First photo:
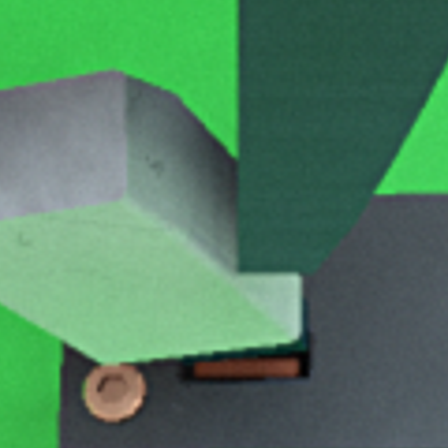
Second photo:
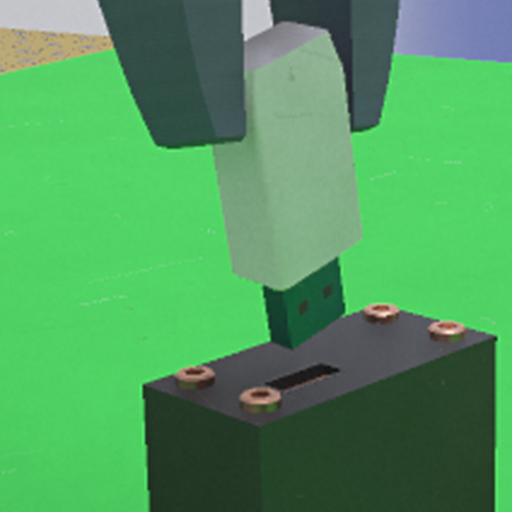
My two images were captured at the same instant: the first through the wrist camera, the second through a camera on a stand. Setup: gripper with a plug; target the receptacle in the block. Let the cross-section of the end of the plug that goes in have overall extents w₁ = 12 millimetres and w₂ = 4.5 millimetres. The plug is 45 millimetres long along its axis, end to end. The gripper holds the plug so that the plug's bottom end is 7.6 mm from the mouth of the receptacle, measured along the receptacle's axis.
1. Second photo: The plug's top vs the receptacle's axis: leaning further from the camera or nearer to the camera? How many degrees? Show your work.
If it were straight, the plug would be seen about 72° from end-on
It's seen about 59° from end-on
Its top leans 72 - 59 = 13° nearer to the camera, so its tip points further from the camera
Answer: Nearer, 13°

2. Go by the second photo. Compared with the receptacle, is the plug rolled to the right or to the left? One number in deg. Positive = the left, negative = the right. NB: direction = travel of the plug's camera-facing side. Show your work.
Across its tip, its midline runs from [281, 347] to [335, 309]
Matched to the receptacle, that would run from [280, 346] to [336, 310]
So it's rolled about 2° to the right
Answer: -2

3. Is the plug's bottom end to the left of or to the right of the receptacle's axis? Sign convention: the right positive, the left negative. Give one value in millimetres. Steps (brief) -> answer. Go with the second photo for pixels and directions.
Tip at [308, 328], receptacle at [303, 377]
Gap along the axis ≈ 7.6 mm
Pushed straight in, it lands at [309, 377]
Its miss has a component of 6.3 px to the right
Scale that way ≈ 6.79 px/mm
Offset = 6.3 / 6.79 = 0.9 mm
Answer: 0.9

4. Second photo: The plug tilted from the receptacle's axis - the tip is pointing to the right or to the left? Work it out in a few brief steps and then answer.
Tip at [308, 328]
30 mm back along its center line: [282, 144]
If it were straight, that would be at [304, 127]
The difference has a component of 21.7 px to the left
At about 7.19 px/mm, that's 21.7 / 7.19 = 3.0 mm
Its top leans asin(3.0 / 30) = 6° that way, so its tip points to the right
Answer: Right
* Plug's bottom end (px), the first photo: [244, 333]
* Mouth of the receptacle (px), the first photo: [246, 355]
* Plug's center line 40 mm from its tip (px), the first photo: [49, 177]
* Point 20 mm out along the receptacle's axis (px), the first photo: [222, 271]
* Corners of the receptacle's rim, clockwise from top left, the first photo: [182, 332], [311, 330], [310, 379], [180, 380]
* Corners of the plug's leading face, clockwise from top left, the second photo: [269, 342], [324, 305], [347, 313], [292, 351]
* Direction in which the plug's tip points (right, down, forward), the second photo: [0.13, 0.86, 0.49]
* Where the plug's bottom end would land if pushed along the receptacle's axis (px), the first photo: [252, 362]
